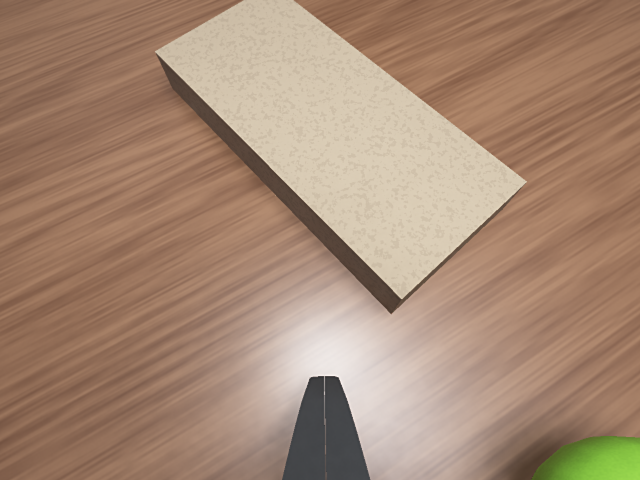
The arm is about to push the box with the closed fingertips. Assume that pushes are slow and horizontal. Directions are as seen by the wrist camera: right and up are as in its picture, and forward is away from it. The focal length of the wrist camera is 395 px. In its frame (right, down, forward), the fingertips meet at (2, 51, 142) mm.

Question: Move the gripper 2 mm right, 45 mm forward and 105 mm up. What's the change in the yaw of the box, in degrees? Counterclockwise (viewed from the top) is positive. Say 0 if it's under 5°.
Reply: 17

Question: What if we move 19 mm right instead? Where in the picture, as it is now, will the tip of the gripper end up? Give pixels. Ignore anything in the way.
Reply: (376, 379)

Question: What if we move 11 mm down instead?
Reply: (324, 411)

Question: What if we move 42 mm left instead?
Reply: (207, 379)

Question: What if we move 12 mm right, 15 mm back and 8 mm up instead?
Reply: (361, 370)
